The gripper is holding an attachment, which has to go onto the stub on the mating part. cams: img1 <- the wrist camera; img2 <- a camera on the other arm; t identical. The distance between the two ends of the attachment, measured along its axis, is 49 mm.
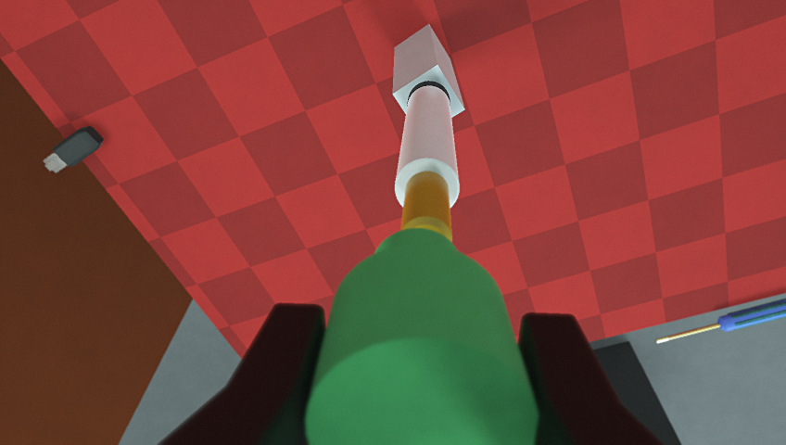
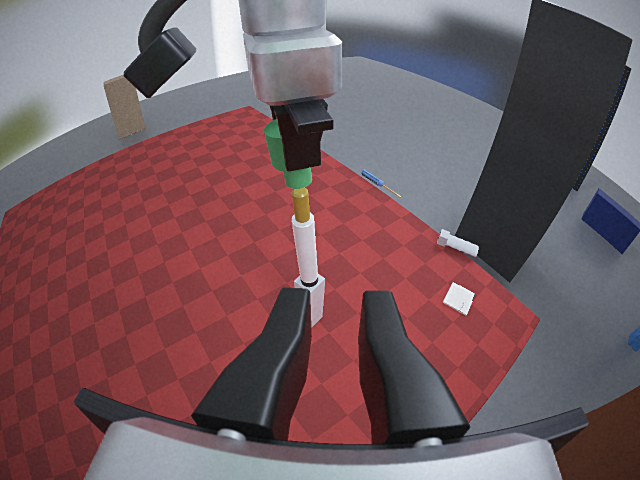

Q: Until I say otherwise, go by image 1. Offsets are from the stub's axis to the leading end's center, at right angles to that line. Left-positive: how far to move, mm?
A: -2.1 mm
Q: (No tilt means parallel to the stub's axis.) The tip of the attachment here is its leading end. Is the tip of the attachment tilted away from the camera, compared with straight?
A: Yes
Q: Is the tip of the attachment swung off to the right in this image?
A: No.
